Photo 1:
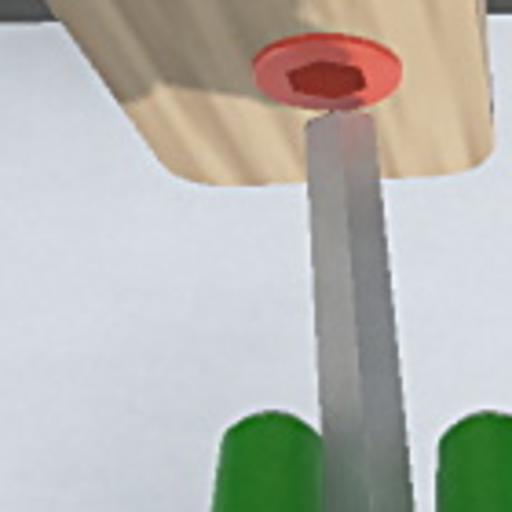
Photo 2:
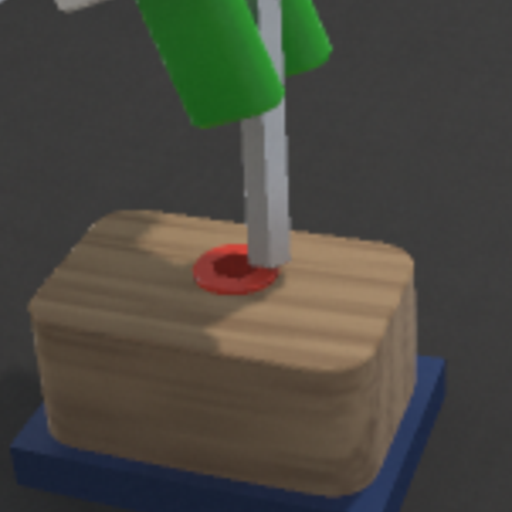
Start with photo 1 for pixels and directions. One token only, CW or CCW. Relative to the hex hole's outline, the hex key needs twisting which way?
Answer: CCW

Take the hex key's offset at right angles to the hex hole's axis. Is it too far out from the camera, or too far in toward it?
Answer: Too far out from the camera, 6.3 mm.

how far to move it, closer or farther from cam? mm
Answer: closer, 6.3 mm

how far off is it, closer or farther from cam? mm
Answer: farther, 6.3 mm

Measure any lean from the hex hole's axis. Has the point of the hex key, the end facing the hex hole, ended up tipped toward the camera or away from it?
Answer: Away from it

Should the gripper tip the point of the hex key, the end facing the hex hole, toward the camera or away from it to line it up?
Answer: Toward the camera

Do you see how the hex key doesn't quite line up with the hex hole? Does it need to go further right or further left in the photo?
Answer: It needs to go further left.

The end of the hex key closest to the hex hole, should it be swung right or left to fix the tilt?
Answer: It should be swung right.
